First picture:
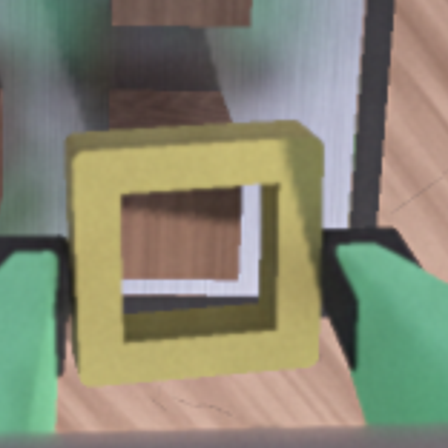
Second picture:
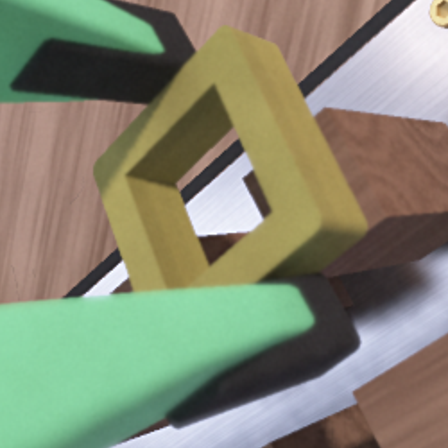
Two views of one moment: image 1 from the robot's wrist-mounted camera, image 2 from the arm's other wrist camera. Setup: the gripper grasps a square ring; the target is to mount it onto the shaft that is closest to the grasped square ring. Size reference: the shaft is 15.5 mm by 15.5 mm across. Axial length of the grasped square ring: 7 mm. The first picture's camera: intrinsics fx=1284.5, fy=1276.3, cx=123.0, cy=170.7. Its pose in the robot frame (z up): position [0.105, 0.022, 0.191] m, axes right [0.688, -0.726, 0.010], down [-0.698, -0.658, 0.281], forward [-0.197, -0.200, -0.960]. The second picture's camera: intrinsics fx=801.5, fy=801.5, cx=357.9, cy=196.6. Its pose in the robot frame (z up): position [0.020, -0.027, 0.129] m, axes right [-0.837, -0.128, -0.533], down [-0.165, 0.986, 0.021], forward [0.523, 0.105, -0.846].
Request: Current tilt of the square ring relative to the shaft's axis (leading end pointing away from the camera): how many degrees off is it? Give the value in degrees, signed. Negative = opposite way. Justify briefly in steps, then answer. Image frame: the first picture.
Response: Leading end at [185, 239]
10 mm back along its center line: [206, 273]
If it were straight, that would be at [191, 272]
The difference has a component of 3.2 px away from the camera
At about 9.29 px/mm, that's 3.2 / 9.29 = 0.3 mm
Its back end leans asin(0.3 / 10) = 2° that way, so its leading end points toward the camera
Final answer: -2
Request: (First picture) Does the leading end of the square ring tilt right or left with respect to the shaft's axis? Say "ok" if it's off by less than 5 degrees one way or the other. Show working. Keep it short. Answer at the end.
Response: Leading end at [185, 239]
10 mm back along its center line: [206, 273]
If it were straight, that would be at [191, 272]
The difference has a component of 14.3 px right
At about 10.0 px/mm, that's 14.3 / 10.0 = 1.4 mm
Its back end leans asin(1.4 / 10) = 8° that way, so its leading end points left
Final answer: Left
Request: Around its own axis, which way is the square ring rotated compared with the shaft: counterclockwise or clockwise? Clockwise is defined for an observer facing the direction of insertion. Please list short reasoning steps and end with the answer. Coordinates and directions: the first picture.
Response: Across its leading end, its midline runs from [67, 248] to [300, 231]
Matched to the shaft, that would run from [67, 243] to [300, 235]
So it's rolled about 2° counterclockwise
Final answer: Counterclockwise
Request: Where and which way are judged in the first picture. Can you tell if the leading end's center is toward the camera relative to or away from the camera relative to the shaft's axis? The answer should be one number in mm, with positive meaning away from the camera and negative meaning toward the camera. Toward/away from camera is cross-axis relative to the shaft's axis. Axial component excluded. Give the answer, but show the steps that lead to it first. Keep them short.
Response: The first picture: leading end at [185, 239], shaft at [174, 217]
The second picture: leading end at [243, 199], shaft at [310, 196]
Let g be the gap along the axis, d the offset away from the first picture's camera, and s the offset to the right in the first picture
s ≈ 0.8 mm
In the first picture it looks 2.5 mm out along the axis: 0.32 g + 0.95 d - 0.01 s = 2.5
In the second picture it looks 7.4 mm out along the axis: 0.58 g - 0.61 d + 0.54 s = 7.4
Solving: g = 10.9 mm, d = -1.0 mm
Final answer: -1.0
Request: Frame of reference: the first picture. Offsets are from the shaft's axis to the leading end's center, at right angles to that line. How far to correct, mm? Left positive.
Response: 0.8 mm
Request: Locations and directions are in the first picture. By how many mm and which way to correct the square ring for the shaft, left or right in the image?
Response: 0.8 mm left
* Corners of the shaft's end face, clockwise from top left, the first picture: [109, 152], [244, 154], [238, 280], [106, 278]
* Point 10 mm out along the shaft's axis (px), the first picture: [179, 246]
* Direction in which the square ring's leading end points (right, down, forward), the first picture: [-0.16, -0.29, 0.94]
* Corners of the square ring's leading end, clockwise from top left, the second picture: [275, 39], [373, 230], [211, 359], [142, 175]
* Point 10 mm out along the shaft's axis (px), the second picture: [257, 198]
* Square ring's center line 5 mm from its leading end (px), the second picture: [210, 194]
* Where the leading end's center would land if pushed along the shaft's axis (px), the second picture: [301, 197]
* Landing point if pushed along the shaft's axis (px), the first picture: [180, 208]
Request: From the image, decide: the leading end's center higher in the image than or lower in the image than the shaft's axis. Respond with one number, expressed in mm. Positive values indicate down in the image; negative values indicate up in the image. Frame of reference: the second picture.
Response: 0.1
